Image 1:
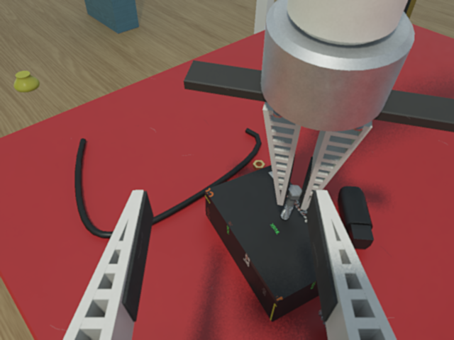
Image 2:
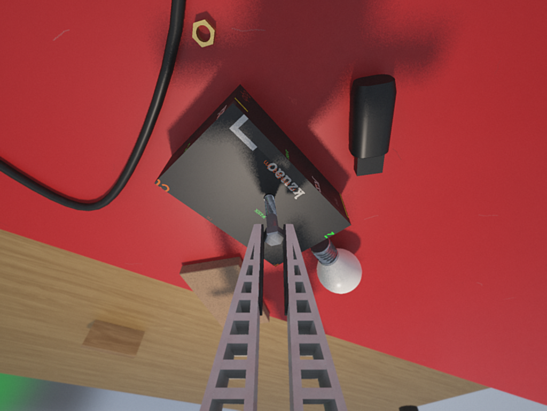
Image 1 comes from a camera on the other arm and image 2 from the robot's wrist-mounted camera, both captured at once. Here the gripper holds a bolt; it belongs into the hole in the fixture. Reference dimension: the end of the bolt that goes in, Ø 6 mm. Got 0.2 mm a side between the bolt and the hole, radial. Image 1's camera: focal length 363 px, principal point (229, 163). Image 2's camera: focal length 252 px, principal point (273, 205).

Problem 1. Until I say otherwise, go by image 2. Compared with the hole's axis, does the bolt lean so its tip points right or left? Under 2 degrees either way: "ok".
left

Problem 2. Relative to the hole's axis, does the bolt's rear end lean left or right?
right

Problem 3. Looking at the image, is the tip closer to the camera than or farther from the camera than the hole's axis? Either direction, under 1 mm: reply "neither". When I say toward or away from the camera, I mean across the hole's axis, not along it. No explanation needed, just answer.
neither
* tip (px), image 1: (284, 216)
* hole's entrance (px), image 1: (284, 216)
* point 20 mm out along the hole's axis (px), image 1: (288, 199)
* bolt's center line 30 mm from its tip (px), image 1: (294, 191)
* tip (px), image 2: (269, 198)
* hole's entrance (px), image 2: (269, 198)
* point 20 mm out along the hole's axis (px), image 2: (268, 221)
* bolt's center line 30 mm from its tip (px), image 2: (274, 237)
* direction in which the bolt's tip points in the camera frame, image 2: [-0.09, -0.66, 0.75]
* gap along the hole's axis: 0.000 m
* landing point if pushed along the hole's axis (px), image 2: (269, 197)
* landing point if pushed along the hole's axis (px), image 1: (284, 216)

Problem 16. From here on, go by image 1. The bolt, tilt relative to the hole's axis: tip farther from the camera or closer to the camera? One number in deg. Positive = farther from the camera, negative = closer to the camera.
+2

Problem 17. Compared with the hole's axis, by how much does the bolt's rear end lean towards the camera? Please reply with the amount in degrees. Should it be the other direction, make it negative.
+2
